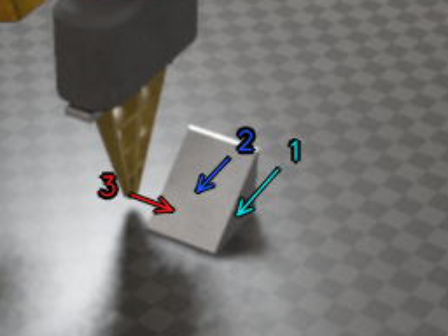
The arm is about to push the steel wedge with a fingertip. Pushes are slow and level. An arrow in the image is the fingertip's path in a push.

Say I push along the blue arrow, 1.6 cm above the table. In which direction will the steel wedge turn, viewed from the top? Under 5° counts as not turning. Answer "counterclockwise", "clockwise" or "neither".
counterclockwise
